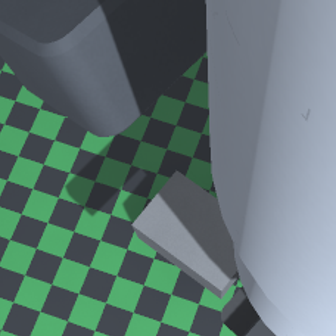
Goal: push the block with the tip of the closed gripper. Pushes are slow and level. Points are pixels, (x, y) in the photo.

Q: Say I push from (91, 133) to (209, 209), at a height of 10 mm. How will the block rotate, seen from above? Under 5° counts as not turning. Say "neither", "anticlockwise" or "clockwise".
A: clockwise

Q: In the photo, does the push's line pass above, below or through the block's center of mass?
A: Above it

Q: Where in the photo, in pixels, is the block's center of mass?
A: (199, 235)
